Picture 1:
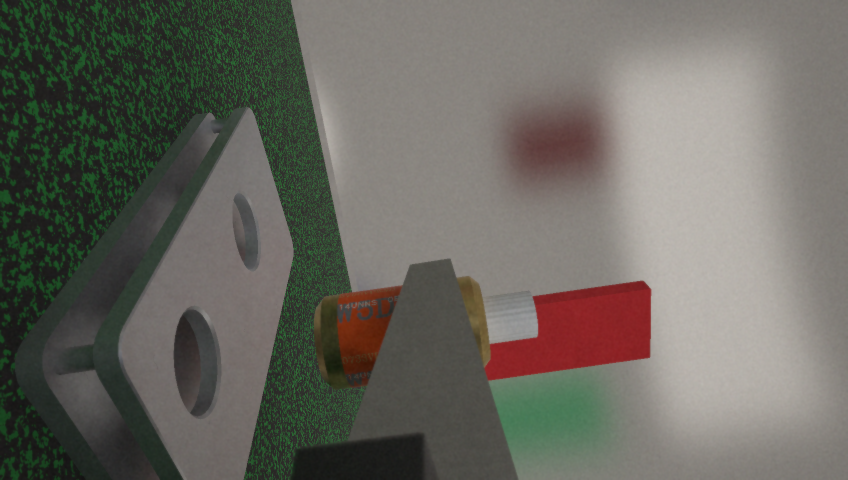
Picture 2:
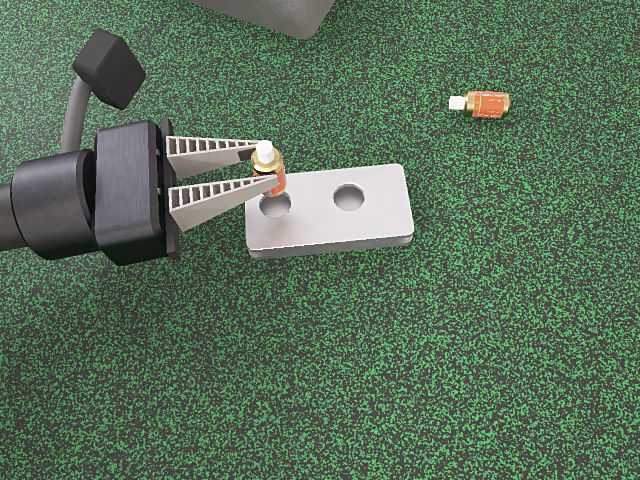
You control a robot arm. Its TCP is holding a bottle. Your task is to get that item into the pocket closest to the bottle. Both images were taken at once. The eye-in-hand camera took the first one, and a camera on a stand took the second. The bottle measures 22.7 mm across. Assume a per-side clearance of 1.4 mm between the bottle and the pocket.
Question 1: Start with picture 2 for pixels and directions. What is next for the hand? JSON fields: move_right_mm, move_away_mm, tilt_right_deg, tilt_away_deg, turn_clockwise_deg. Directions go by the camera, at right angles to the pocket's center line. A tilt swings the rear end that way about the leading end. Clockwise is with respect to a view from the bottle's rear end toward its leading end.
{"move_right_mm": -0.9, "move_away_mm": 1.0, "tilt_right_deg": 0, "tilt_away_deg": 0, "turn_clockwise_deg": 0}

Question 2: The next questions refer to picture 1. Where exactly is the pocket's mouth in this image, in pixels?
(199, 361)

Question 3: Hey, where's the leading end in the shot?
(323, 343)

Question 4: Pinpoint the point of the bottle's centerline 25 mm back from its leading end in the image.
(424, 329)

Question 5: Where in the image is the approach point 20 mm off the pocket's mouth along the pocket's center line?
(280, 349)

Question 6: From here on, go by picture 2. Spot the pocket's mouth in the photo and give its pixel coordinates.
(275, 203)

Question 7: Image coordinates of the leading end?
(272, 185)

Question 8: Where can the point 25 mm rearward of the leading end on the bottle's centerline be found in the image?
(268, 167)

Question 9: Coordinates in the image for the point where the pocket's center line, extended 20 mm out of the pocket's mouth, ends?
(272, 191)

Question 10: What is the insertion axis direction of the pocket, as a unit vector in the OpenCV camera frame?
[0.03, 0.43, 0.90]

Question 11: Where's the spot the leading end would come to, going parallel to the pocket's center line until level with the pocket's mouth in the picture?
(276, 204)

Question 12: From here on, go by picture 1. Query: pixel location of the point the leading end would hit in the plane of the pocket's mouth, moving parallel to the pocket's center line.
(201, 360)

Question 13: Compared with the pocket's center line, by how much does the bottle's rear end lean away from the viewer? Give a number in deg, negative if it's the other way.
0
